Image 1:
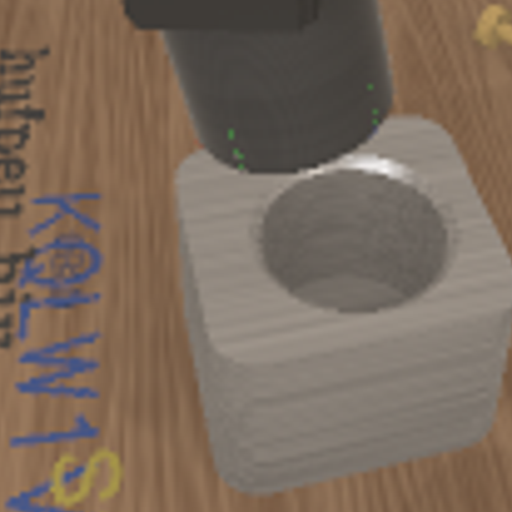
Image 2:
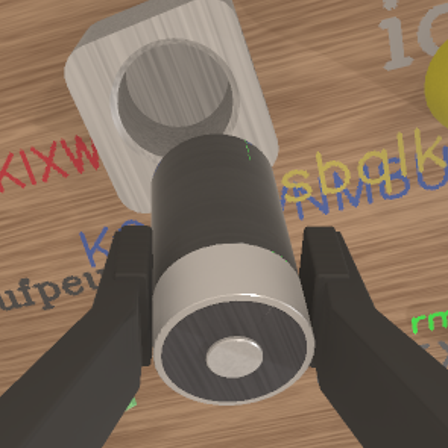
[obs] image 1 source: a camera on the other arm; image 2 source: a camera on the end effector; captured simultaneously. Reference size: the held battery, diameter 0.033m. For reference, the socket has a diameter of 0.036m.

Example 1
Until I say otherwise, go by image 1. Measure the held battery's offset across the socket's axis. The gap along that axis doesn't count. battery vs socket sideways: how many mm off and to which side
11.6 mm, left
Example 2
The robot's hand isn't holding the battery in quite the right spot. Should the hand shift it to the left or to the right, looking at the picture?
It should shift it to the right.
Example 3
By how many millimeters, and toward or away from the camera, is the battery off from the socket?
10.1 mm toward the camera.
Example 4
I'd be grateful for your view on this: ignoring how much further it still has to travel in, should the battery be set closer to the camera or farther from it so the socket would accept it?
farther
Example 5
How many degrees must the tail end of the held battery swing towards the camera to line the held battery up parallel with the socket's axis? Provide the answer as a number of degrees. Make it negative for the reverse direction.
-2
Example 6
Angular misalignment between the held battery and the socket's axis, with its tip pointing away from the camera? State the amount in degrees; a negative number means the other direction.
+2
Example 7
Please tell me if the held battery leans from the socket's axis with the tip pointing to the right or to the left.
Right
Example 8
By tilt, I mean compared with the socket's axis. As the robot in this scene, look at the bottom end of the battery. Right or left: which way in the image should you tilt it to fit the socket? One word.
left
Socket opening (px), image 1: (354, 228)
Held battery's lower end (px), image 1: (293, 100)
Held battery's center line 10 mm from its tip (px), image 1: (281, 54)
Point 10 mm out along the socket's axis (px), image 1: (357, 191)
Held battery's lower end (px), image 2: (212, 188)
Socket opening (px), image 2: (174, 105)
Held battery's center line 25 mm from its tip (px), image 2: (220, 245)
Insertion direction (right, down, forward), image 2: [0.02, -0.50, 0.86]
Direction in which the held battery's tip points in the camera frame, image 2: [-0.04, -0.66, 0.75]
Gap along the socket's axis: 40.6 mm
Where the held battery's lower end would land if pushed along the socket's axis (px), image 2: (210, 138)
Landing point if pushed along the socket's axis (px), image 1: (290, 267)
